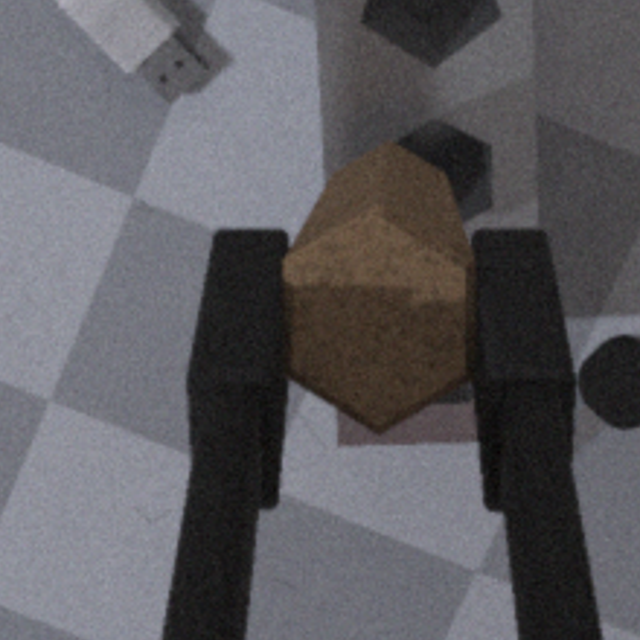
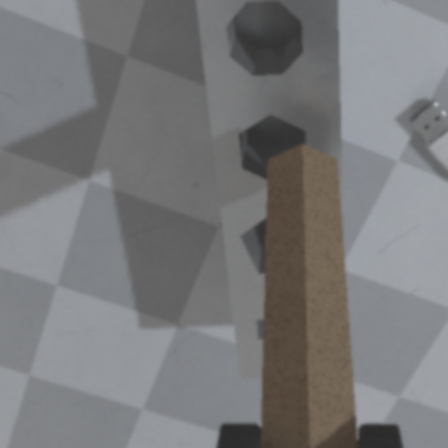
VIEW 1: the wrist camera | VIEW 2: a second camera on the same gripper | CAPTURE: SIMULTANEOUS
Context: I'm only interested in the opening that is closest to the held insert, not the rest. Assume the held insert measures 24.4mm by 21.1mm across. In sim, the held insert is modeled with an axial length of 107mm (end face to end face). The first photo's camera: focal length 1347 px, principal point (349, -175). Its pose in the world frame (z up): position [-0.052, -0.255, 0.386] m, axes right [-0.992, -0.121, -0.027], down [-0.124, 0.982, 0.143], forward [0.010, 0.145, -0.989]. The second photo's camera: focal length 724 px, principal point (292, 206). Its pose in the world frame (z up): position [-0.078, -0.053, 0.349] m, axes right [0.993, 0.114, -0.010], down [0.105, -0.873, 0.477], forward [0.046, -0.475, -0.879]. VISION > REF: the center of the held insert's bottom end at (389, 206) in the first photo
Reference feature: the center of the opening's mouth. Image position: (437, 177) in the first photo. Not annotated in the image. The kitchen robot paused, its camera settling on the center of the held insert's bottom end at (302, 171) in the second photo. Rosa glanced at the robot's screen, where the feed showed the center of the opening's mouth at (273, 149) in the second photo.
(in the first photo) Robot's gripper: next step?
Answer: Tilt the held insert's tail end 18° further from the camera, pivoting on its tip. Turn it 2° anticlockwise, as seen from its tail end. Move the held insert 9.6 mm to the right and 1.1 mm further from the camera. Then slide it straight in.
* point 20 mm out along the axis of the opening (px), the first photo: (441, 221)
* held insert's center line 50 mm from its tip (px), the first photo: (385, 244)
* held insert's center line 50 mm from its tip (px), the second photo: (305, 301)
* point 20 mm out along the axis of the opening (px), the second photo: (270, 176)
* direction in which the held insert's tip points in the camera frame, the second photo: [-0.01, -0.72, 0.69]
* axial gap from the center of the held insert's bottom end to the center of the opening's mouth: 14.9 mm
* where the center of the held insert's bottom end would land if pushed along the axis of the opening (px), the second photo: (302, 151)
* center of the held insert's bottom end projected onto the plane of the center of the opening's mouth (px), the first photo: (389, 174)
